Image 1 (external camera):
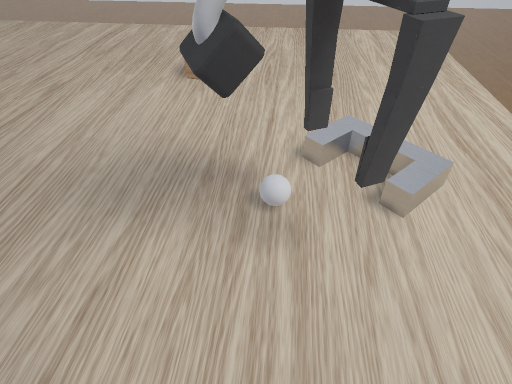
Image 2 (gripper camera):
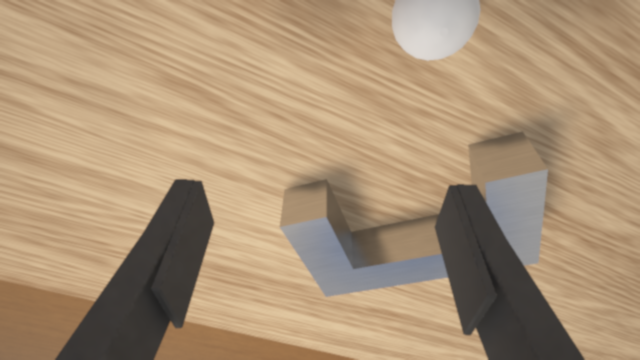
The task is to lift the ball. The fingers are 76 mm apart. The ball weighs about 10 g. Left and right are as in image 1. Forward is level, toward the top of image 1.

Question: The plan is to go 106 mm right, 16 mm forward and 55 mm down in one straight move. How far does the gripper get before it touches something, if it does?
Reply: About 114 mm
